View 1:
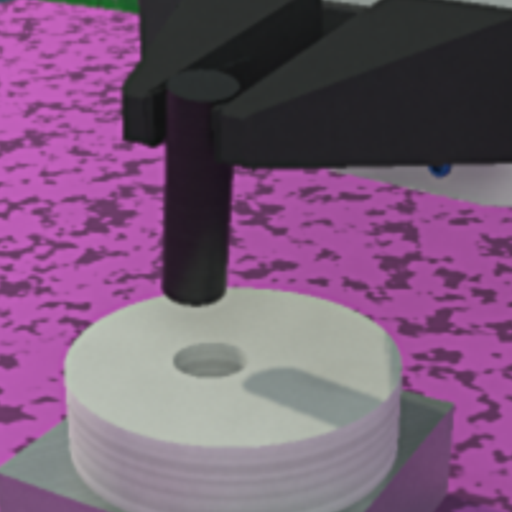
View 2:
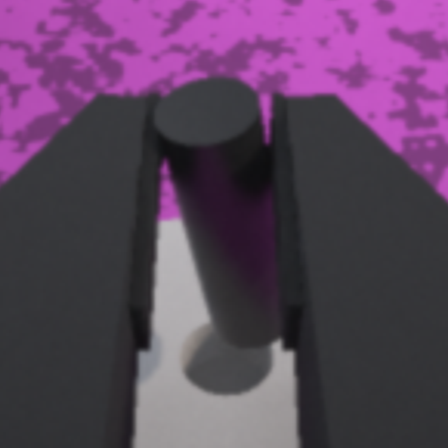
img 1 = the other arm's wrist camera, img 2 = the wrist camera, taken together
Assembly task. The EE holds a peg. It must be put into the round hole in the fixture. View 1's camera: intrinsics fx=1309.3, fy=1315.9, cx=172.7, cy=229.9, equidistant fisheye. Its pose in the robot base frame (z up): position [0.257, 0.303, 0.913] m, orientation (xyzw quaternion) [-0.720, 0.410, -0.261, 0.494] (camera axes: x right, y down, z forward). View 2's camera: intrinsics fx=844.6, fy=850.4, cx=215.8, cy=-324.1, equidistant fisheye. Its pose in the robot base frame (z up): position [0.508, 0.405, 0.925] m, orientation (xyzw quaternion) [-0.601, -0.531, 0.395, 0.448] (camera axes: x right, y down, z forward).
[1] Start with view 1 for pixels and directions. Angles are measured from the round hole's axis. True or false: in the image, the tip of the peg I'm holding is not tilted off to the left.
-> False

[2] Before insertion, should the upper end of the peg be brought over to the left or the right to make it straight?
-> left

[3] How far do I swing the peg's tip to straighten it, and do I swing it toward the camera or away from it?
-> 10°, toward the camera

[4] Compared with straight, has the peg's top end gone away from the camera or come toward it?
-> Toward

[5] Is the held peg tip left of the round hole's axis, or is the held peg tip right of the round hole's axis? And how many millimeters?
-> Left, 2.8 mm

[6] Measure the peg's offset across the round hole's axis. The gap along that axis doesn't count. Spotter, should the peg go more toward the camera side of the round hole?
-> Yes

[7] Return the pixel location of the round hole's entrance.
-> [210, 359]

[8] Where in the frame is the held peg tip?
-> [194, 287]

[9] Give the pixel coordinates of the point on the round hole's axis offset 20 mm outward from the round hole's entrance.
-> [208, 261]

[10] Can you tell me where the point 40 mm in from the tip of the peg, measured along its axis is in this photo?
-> [202, 90]

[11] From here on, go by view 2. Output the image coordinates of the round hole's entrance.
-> [226, 357]

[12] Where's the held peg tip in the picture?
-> [253, 315]

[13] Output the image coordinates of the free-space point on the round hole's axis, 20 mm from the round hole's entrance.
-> [227, 293]

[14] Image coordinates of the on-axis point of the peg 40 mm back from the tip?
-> [208, 116]

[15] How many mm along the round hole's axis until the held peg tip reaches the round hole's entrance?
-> 13.9 mm

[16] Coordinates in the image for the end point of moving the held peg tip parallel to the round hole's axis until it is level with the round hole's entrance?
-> [251, 357]

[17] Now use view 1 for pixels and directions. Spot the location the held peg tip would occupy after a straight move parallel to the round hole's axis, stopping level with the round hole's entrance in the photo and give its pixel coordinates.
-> [195, 354]
